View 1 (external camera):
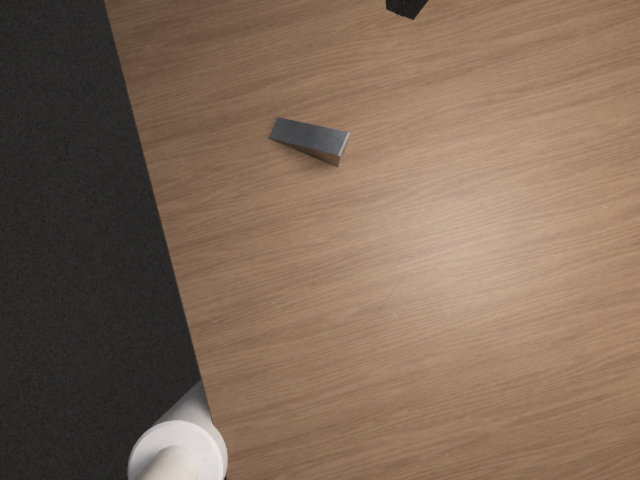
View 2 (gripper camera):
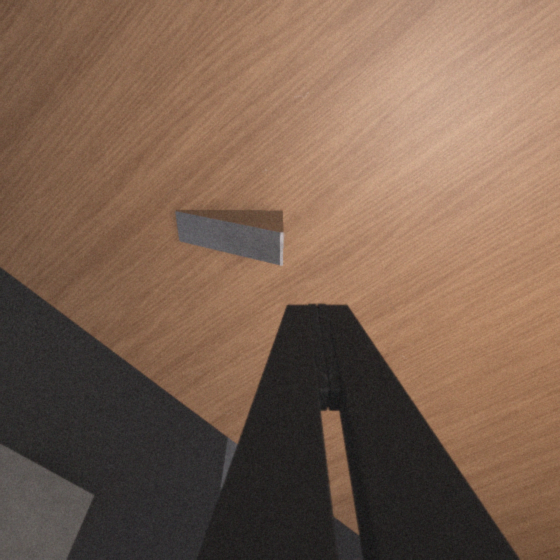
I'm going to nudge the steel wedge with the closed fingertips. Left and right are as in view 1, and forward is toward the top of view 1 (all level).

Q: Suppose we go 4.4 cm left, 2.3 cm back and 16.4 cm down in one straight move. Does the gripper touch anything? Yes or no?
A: Yes
